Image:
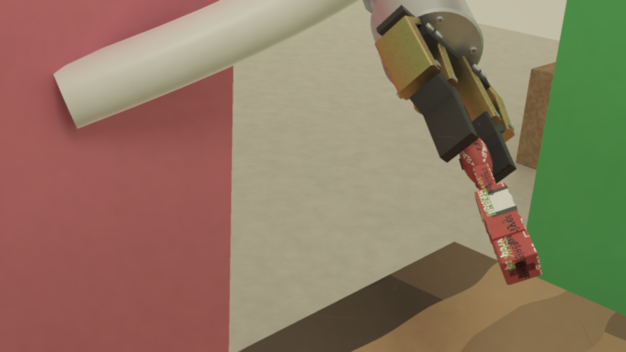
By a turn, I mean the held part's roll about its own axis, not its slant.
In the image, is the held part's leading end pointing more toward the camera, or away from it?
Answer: Toward
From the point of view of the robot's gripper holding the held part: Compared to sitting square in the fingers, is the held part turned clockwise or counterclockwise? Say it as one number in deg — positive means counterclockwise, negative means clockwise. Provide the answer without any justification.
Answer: 26
